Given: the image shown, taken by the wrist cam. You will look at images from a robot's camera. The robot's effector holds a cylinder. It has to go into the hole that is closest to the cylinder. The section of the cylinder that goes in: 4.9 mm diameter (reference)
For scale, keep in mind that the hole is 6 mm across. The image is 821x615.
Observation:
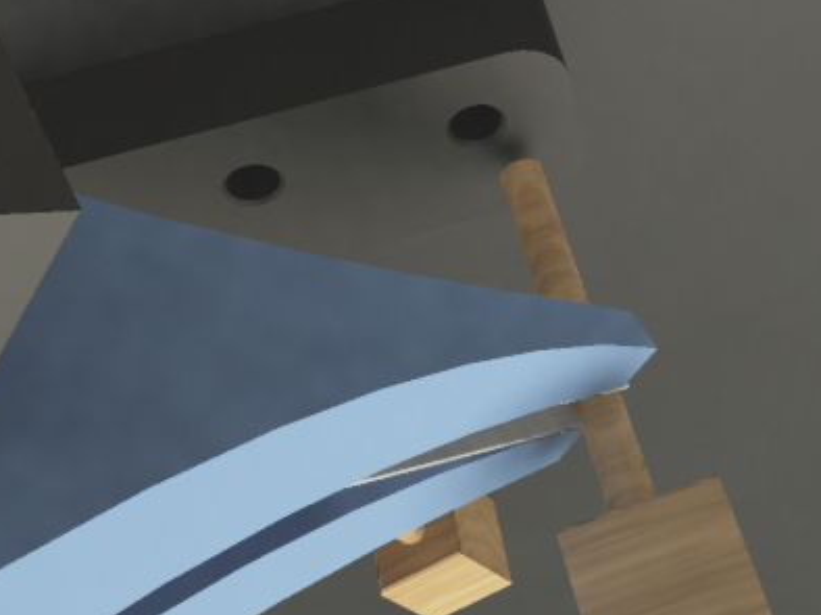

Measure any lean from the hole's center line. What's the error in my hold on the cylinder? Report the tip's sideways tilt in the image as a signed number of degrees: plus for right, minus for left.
-2.3°

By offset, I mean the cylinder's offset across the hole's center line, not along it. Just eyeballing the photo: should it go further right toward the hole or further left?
It should go further left.

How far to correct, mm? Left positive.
3 mm

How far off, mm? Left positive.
-3 mm

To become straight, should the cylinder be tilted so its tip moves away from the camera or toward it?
It should be tilted so its tip moves away from the camera.

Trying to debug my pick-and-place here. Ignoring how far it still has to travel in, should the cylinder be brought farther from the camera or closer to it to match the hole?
Closer

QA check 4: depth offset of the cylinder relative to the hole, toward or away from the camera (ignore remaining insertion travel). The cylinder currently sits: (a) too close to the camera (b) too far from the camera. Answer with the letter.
b

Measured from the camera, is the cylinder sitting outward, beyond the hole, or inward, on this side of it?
Outward
